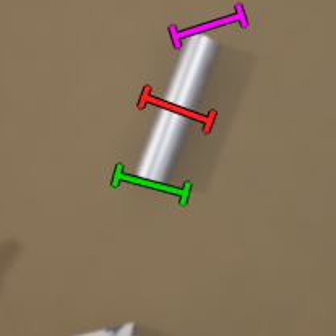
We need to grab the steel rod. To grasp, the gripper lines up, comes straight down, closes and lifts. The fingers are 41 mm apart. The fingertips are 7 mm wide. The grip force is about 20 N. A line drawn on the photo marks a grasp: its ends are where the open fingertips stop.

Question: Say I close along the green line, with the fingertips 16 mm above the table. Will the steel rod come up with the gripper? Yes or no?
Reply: No
